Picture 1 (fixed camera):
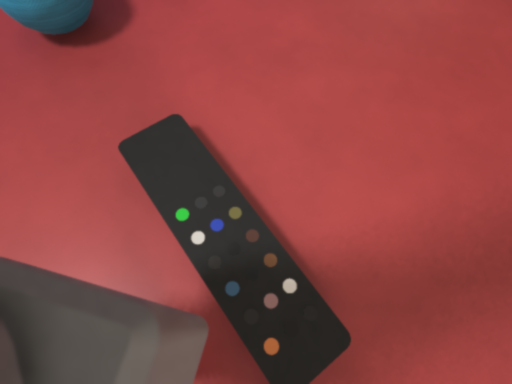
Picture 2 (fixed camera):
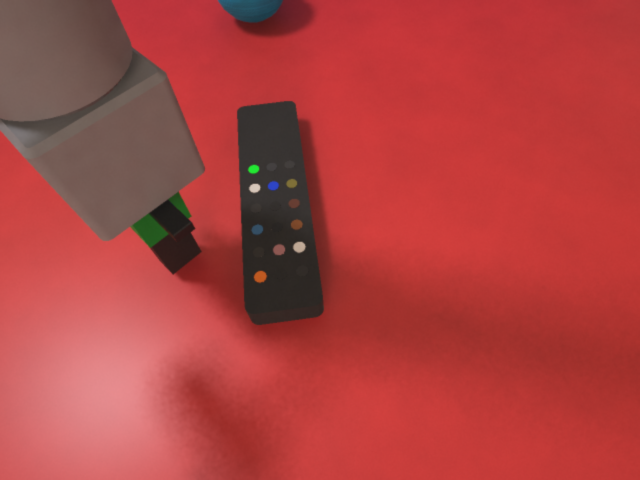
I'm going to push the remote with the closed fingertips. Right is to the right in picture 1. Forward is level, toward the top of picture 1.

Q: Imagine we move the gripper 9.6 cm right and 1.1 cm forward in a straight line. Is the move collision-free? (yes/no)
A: no
